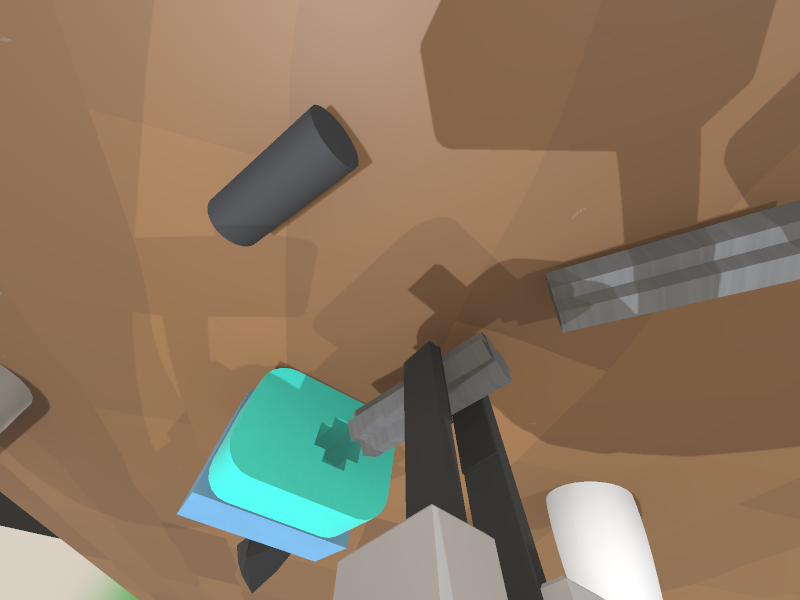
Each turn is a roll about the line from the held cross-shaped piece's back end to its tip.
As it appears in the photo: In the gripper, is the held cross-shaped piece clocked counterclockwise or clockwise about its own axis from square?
counterclockwise

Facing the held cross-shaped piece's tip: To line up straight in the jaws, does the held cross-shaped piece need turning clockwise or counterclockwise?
counterclockwise

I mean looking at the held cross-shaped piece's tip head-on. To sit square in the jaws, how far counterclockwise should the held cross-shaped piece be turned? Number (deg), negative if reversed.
26
